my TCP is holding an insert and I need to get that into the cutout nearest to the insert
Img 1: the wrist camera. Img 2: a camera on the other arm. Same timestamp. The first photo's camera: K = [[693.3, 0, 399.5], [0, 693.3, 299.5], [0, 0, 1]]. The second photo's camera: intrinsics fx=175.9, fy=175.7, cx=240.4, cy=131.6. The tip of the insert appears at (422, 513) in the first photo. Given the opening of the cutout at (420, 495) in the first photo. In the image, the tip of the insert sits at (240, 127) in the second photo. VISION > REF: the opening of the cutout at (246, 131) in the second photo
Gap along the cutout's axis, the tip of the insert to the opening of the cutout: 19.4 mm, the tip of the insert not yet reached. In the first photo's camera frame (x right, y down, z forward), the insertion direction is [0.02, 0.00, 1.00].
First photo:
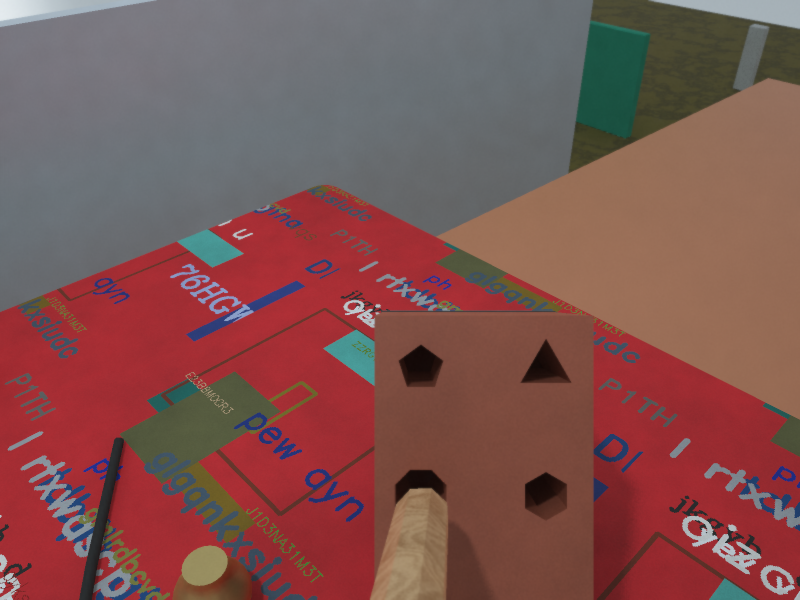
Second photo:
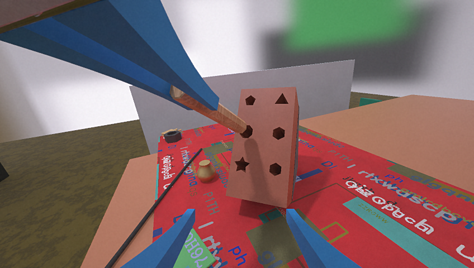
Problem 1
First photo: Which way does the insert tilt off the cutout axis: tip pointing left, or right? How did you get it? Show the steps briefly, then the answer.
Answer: Tip at (422, 513)
50 mm back along its center line: (411, 585)
If it were straight, that would be at (426, 583)
The difference has a component of 14.7 px left
At about 4.56 px/mm, that's 14.7 / 4.56 = 3.2 mm
Its rear end leans asin(3.2 / 50) = 4° that way, so its tip points right
=> Right
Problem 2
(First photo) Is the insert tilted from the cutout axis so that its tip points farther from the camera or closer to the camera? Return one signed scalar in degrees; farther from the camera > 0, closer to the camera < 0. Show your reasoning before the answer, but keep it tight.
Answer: If it were straight, the insert would be seen about 17° from end-on
It's seen about 18° from end-on
Its rear end leans 18 - 17 = 1° farther from the camera, so its tip points closer to the camera
=> -1
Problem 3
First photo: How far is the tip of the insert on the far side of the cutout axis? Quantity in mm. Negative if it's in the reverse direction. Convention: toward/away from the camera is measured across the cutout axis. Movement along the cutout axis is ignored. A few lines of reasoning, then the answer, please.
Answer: The first photo: tip at (422, 513), cutout at (420, 495)
The second photo: tip at (240, 127), cutout at (246, 131)
Let g be the gap along the axis, d the offset away from the first photo's camera, and s the offset to the right in the first photo
s ≈ 0.1 mm
In the first photo it looks 4.9 mm out along the axis: 0.27 g + 0.96 d = 4.9
In the second photo it looks 8.0 mm out along the axis: 0.4 g - 0.52 d - 0.75 s = 8.0
Solving: g = 19.6 mm, d = -0.4 mm
=> -0.4
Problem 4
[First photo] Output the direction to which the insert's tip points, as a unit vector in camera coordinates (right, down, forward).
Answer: [0.08, -0.01, 1.00]
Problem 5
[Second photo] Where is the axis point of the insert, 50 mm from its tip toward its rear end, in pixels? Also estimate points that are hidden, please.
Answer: (217, 112)
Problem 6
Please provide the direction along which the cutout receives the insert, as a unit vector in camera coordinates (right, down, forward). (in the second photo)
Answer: [0.35, 0.24, 0.91]
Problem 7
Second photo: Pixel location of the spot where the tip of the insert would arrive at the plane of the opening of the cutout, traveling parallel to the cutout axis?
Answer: (246, 131)
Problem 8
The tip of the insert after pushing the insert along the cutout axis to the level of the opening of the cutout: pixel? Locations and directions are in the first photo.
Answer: (421, 494)
